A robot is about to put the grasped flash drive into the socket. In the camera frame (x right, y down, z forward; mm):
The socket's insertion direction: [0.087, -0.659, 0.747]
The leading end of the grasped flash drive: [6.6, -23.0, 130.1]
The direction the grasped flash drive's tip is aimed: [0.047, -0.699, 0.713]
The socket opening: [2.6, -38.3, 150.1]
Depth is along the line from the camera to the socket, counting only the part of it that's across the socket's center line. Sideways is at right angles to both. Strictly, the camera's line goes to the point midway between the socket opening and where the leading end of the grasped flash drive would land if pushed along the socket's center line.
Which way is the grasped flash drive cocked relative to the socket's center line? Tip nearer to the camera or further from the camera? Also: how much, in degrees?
nearer, 3 deg
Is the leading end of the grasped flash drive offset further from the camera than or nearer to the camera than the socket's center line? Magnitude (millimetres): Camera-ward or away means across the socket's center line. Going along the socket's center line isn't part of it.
nearer, 2.3 mm
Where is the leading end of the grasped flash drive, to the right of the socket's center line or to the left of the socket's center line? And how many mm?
right, 6.0 mm
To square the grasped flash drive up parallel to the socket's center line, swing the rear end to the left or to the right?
left
